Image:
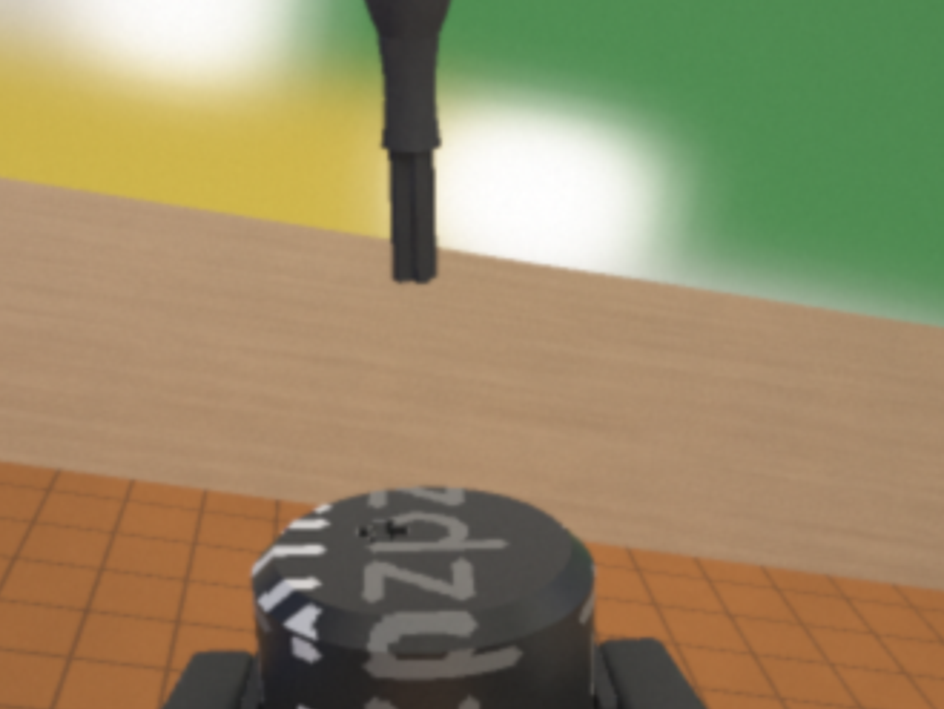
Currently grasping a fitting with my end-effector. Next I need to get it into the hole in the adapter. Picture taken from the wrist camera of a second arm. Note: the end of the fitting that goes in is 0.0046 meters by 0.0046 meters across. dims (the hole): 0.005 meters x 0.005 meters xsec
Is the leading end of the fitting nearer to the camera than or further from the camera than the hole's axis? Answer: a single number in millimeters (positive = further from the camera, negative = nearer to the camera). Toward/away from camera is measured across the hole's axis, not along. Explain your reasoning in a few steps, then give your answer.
Tip at (415, 279), hole at (382, 530)
Gap along the axis ≈ 22.1 mm
Pushed straight in, it lands at (421, 473)
Its miss has a component of 55.9 px further from the camera
Scale that way ≈ 3.78 px/mm
Offset = 55.9 / 3.78 = 14.8 mm
So: 14.8
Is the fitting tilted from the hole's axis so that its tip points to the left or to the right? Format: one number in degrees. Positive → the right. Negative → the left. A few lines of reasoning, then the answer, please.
Tip at (415, 279)
20 mm back along its center line: (409, 84)
If it were straight, that would be at (408, 84)
The difference has a component of 1.2 px to the right
At about 9.99 px/mm, that's 1.2 / 9.99 = 0.1 mm
Its tail end leans asin(0.1 / 20) = 0° that way
So: 0
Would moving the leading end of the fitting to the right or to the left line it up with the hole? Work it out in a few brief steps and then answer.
Tip at (415, 279), hole at (382, 530)
Gap along the axis ≈ 22.1 mm
Pushed straight in, it lands at (421, 473)
Its miss has a component of 41.2 px to the right
Scale that way ≈ 9.45 px/mm
Offset = 41.2 / 9.45 = 4.4 mm
So: left
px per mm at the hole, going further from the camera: 4.2
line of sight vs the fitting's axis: 75°
